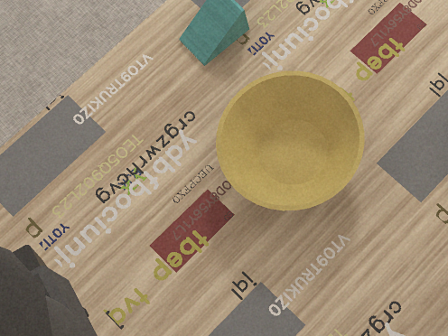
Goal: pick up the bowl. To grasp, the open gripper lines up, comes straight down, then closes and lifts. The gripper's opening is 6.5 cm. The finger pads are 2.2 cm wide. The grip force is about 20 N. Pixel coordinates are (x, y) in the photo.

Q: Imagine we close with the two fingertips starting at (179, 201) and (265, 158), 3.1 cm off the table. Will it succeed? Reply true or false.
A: false
